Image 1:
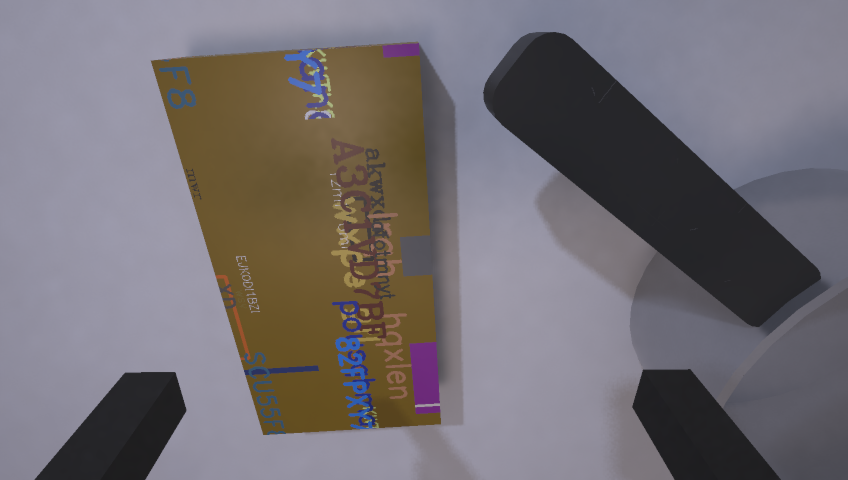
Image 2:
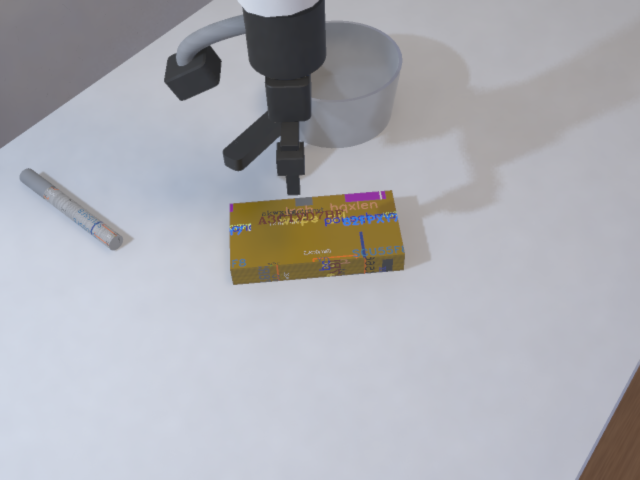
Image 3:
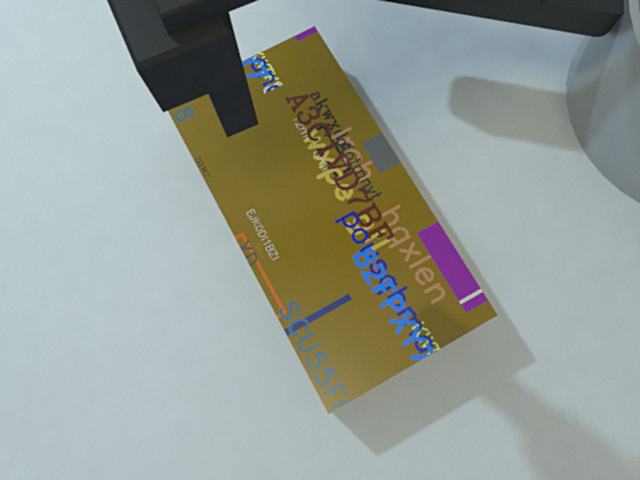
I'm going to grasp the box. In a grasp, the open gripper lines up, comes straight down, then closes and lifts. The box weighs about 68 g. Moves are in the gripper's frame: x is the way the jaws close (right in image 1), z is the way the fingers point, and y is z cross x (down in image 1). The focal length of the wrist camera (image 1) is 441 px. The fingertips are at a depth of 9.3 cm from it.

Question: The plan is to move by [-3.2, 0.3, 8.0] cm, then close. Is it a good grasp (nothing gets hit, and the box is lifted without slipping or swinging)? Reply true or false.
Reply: true

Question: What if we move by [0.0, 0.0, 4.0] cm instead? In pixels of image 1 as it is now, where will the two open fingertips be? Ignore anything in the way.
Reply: [249, 286] and [572, 286]

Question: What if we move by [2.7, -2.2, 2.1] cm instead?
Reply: [325, 245] and [727, 246]
